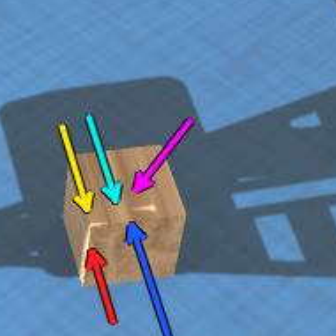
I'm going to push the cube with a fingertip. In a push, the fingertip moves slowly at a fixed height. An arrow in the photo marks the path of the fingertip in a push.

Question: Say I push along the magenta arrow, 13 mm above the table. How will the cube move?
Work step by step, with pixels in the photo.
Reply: The push goes from (189, 121) to (136, 189).
In the photo, it goes mostly down.
The center of mass is at (121, 215). Projected to the push's height, it's at (122, 210).
The push's line passes through the center of mass.
Pushing down, through the center of mass, slides it with almost no turn.
Answer: It slides along with almost no turn.
